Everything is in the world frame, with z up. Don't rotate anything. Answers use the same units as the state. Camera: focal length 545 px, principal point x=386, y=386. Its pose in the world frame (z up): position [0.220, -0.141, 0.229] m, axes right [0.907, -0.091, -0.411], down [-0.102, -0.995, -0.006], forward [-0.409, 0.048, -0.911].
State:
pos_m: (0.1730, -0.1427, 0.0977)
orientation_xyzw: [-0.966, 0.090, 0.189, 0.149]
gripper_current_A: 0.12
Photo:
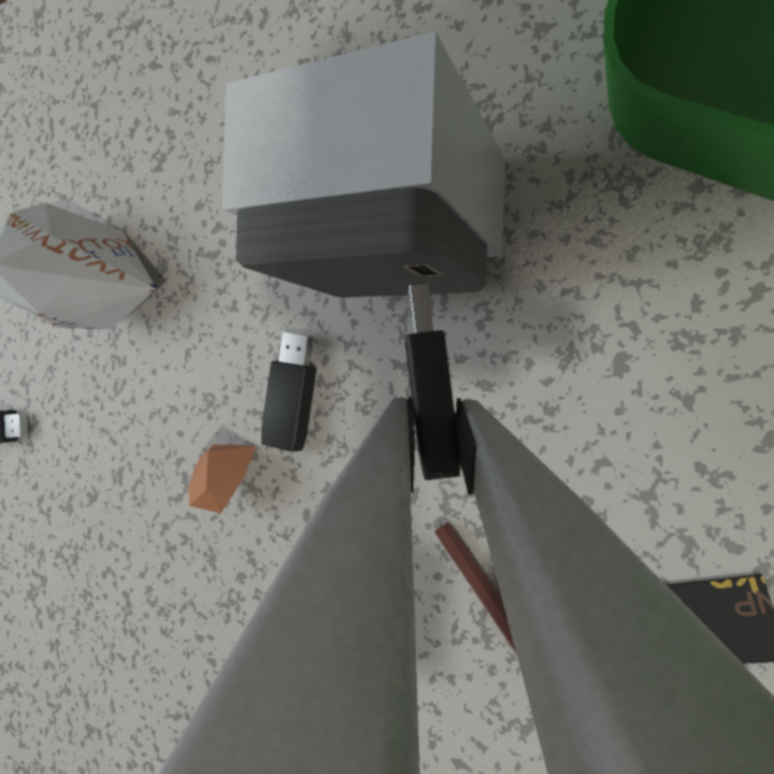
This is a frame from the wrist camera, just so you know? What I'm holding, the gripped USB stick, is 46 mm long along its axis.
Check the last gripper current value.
0.12 A

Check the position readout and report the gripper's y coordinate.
-0.1427
